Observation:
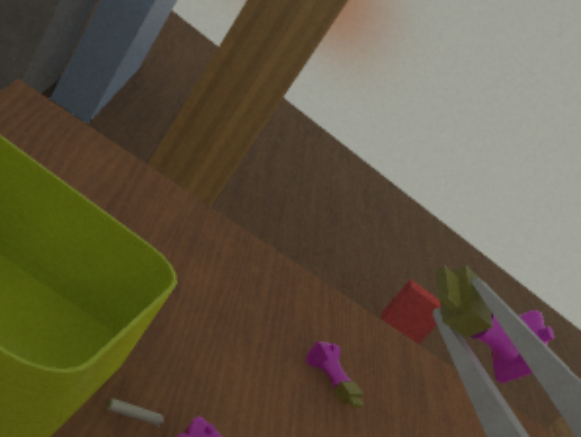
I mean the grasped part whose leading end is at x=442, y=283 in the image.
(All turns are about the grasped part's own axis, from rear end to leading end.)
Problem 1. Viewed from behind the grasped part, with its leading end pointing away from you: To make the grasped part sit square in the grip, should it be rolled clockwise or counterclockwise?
Clockwise
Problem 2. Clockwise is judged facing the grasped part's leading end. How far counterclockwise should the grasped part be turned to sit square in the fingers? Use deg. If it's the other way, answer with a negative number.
20
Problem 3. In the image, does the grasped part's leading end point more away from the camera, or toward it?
Toward
